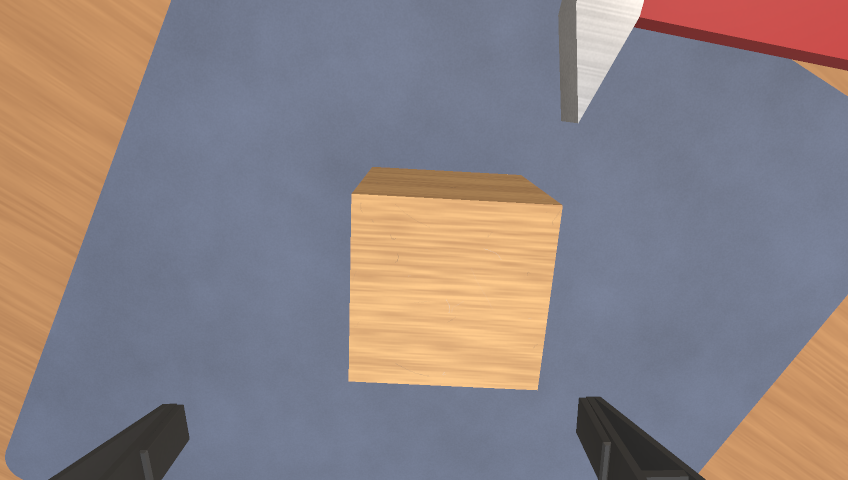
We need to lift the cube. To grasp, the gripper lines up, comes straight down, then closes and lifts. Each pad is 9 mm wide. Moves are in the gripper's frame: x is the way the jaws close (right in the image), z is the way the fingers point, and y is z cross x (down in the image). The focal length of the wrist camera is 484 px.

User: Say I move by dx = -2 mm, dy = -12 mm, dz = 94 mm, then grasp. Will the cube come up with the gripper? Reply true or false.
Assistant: false

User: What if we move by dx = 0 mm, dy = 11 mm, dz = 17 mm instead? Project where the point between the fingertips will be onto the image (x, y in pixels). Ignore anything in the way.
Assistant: (388, 413)
